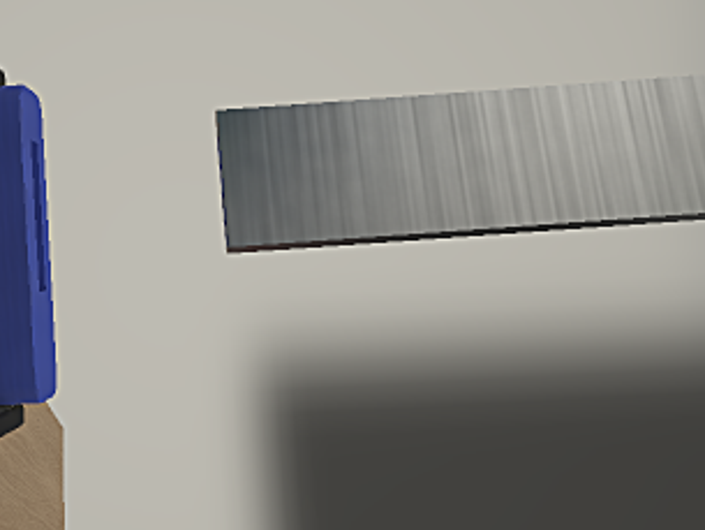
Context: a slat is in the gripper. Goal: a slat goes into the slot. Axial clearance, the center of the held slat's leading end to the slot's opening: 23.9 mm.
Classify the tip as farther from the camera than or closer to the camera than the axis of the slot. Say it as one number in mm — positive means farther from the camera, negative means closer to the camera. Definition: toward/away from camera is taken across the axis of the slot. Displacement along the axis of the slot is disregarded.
4.2
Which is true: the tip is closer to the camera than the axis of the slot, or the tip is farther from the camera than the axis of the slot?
farther
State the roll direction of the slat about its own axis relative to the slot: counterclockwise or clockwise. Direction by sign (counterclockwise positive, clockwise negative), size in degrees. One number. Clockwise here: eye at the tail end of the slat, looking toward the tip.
-15
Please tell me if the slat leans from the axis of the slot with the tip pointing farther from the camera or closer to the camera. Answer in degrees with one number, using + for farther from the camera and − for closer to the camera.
-5
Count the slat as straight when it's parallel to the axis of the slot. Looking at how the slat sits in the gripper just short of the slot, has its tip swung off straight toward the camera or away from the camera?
Its tip has swung 5° toward the camera.
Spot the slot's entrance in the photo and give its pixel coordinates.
[38, 216]
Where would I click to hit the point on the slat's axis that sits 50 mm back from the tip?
[597, 154]
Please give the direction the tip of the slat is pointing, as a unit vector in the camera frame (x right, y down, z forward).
[-1.00, 0.07, 0.01]
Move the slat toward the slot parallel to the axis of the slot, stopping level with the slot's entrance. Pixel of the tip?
[44, 193]
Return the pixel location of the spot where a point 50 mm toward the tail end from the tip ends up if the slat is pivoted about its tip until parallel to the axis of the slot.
[611, 154]
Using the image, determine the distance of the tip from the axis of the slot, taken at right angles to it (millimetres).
5.2 mm
